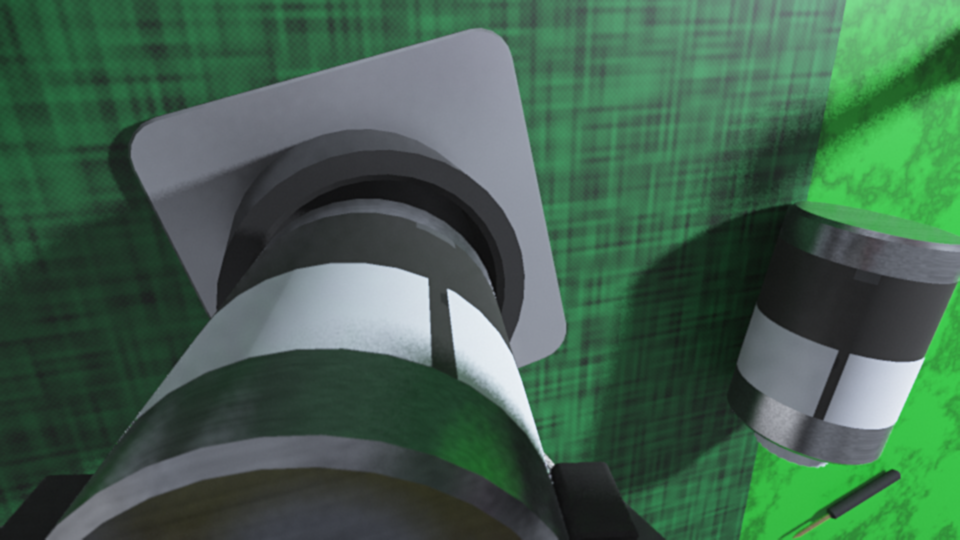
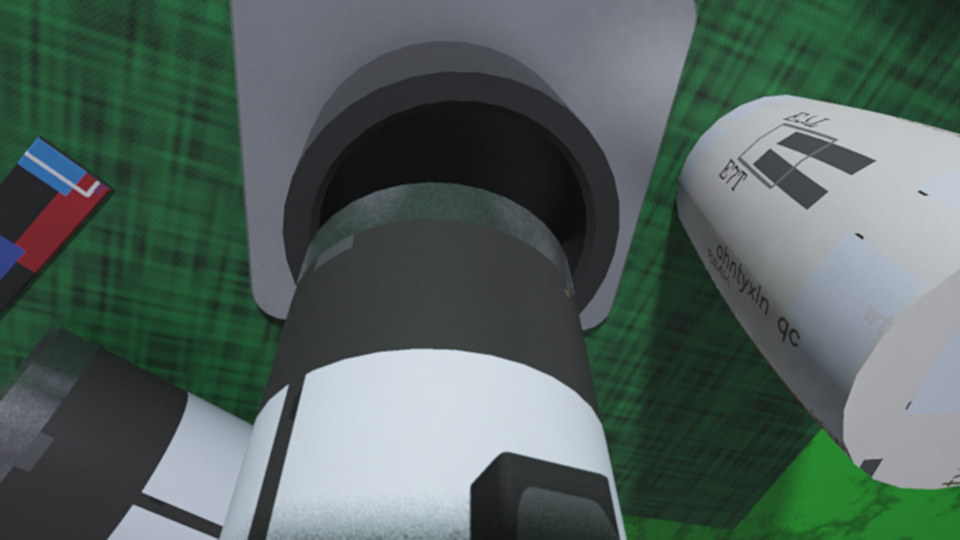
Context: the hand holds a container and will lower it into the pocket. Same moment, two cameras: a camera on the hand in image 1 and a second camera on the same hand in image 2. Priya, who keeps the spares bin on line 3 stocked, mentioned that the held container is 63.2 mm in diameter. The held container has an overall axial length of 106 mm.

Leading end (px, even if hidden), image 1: (373, 316)
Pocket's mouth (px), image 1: (382, 302)
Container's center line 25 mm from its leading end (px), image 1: (365, 365)
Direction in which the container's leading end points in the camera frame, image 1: [-0.10, -0.36, 0.93]
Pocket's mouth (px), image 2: (456, 243)
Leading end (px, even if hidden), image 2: (438, 288)
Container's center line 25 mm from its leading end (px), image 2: (434, 371)
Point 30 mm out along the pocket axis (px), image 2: (468, 308)
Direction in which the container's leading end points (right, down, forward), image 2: [-0.03, -0.67, 0.75]
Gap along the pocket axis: 17.3 mm
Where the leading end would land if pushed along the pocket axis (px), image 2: (434, 253)
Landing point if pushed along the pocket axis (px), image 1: (365, 290)

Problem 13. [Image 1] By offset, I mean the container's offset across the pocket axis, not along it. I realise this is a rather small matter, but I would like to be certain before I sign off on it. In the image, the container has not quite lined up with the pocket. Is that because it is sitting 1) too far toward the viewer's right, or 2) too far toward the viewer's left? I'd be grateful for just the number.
2

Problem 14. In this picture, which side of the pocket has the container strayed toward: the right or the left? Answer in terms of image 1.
It has strayed toward the left.

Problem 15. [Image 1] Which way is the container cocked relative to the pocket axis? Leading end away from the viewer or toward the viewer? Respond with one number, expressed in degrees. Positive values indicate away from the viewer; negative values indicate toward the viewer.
4

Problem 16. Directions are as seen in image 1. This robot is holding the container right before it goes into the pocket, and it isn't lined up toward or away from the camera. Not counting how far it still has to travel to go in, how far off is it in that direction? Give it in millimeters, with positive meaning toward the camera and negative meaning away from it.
+5.6 mm

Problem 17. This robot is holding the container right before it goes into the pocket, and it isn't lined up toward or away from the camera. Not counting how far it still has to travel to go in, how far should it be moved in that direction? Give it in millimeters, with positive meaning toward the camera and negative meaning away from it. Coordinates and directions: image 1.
-5.6 mm

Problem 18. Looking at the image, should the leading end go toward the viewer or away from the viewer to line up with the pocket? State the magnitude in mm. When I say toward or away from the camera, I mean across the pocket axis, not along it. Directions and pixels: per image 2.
2.1 mm toward

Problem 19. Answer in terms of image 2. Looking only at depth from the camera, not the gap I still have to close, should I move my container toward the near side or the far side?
Toward the near side.
